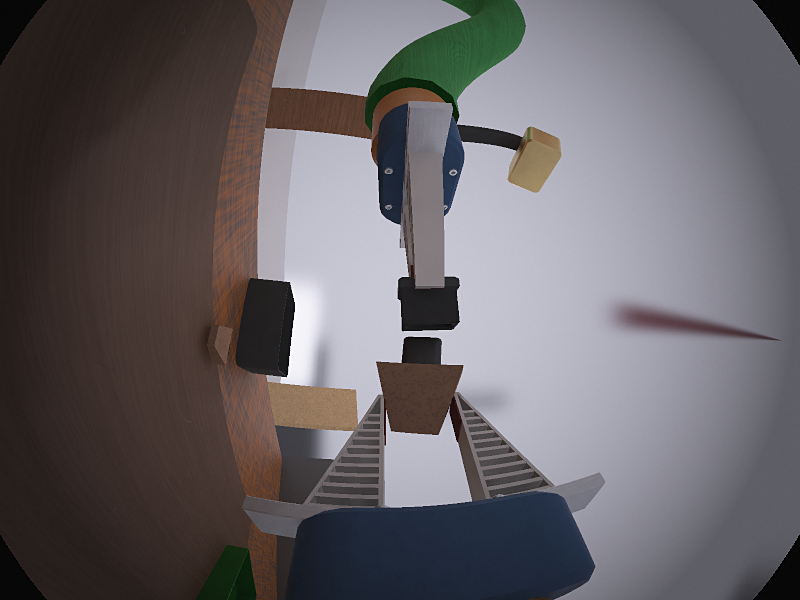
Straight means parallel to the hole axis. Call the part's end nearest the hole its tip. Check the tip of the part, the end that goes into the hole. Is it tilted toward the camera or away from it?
Away from it
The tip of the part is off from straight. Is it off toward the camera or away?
away
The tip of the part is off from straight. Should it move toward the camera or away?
toward
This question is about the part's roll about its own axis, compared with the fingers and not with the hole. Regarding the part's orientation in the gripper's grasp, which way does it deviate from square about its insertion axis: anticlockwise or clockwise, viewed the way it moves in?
Anticlockwise
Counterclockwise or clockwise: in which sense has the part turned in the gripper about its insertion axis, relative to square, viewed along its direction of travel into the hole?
Counterclockwise
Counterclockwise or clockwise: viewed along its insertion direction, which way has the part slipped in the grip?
It has slipped counterclockwise in the grip.
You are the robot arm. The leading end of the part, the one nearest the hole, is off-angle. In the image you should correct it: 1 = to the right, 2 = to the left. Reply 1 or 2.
2
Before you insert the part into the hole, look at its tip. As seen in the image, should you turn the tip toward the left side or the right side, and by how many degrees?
The left side, 7 degrees
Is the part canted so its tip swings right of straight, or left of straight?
Right
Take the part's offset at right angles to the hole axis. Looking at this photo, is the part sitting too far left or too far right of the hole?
It's sitting too far left.
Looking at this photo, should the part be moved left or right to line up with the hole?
It should be moved right.
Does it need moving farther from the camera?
No.
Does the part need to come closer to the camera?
Yes.
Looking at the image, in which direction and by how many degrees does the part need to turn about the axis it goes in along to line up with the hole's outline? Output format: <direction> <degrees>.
clockwise 12
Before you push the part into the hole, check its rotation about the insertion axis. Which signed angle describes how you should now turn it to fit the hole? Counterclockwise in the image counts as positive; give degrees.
-12°
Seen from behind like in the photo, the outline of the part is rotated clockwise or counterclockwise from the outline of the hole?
counterclockwise
